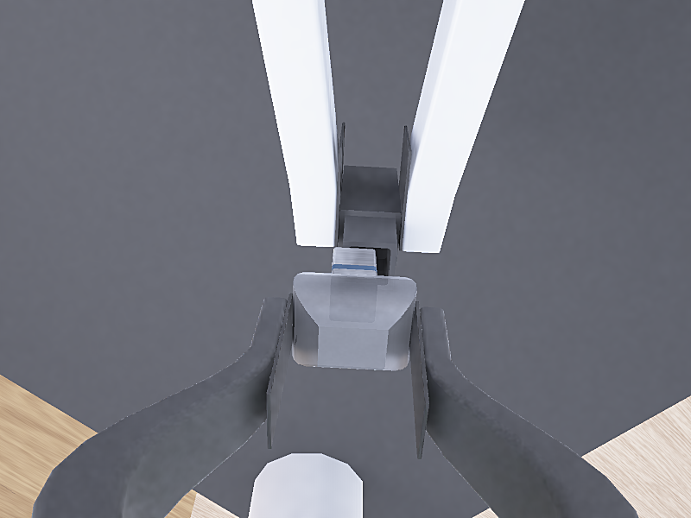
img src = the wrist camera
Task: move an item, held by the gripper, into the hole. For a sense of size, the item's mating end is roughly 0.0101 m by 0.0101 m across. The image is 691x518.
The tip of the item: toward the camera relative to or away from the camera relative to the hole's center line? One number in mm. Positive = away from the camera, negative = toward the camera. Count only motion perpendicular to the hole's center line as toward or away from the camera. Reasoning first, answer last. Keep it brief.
Tip at (353, 265), hole at (368, 266)
Gap along the axis ≈ 2.4 mm
Pushed straight in, it lands at (353, 261)
Its miss has a component of 4.5 px toward the camera
Scale that way ≈ 3.59 px/mm
Offset = 4.5 / 3.59 = 1.3 mm
Final answer: -1.3

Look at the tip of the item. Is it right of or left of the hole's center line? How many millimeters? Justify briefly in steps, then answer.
Tip at (353, 265), hole at (368, 266)
Gap along the axis ≈ 2.4 mm
Pushed straight in, it lands at (353, 261)
Its miss has a component of 14.8 px left
Scale that way ≈ 4.1 px/mm
Offset = 14.8 / 4.1 = 3.6 mm
Final answer: 3.6 mm left
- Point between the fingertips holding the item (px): (352, 322)
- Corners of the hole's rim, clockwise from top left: (348, 246), (391, 248), (387, 285), (346, 283)
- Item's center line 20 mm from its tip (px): (352, 310)
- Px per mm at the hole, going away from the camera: 3.6
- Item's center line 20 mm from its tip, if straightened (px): (351, 311)
